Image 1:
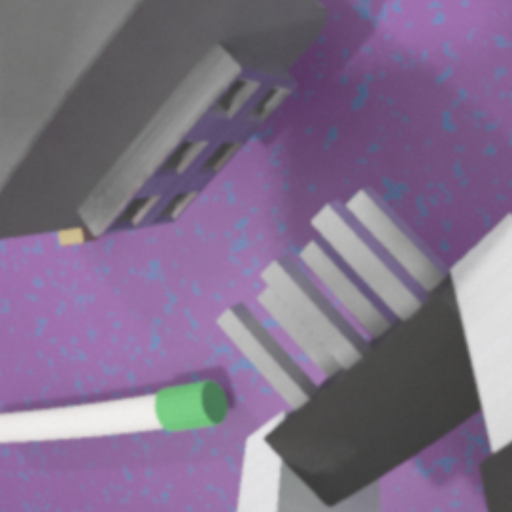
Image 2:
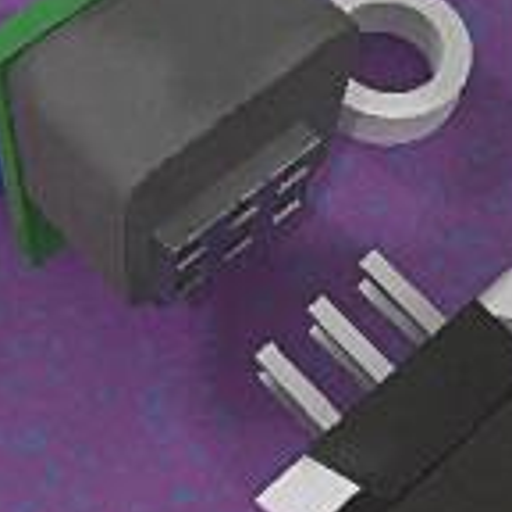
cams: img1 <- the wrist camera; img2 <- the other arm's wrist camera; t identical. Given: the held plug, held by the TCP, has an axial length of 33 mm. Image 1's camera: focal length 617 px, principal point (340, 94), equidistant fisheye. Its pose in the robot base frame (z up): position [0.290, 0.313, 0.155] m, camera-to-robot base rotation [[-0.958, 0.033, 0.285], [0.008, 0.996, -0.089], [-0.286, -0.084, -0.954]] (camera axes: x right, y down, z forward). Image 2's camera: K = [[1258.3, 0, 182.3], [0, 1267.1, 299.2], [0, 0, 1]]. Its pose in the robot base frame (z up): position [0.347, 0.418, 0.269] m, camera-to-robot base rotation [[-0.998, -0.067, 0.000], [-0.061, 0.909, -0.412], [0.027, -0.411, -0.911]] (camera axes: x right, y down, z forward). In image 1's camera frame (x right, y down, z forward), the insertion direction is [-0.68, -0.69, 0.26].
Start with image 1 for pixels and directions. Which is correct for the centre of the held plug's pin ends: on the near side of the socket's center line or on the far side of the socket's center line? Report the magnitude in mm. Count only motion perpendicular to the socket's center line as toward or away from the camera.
Far side, 3.9 mm

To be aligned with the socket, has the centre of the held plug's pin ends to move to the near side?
Yes

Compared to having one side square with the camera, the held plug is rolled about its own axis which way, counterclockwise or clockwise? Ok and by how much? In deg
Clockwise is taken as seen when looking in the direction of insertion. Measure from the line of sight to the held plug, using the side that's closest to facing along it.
Counterclockwise, 31°

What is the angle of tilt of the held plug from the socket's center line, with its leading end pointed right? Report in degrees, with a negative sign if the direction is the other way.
0

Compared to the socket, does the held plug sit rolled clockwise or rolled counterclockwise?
Counterclockwise

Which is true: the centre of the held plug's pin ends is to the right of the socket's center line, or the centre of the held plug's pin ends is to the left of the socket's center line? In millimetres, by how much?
Right, 0.9 mm
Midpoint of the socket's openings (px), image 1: (201, 158)
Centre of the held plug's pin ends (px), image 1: (293, 254)
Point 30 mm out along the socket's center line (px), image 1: (333, 306)
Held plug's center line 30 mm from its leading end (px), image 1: (428, 398)
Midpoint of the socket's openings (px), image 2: (243, 226)
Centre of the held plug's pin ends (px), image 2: (315, 316)
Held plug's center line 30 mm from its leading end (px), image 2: (438, 441)
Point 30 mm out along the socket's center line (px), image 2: (361, 347)
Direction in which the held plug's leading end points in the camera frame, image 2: [-0.65, -0.69, 0.31]
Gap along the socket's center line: 19.9 mm
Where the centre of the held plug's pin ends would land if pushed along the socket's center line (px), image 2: (239, 238)
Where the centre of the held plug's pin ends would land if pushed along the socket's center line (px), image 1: (211, 160)

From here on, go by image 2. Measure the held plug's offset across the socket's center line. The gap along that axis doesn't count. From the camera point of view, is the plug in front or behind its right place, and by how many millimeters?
Behind, 3.4 mm
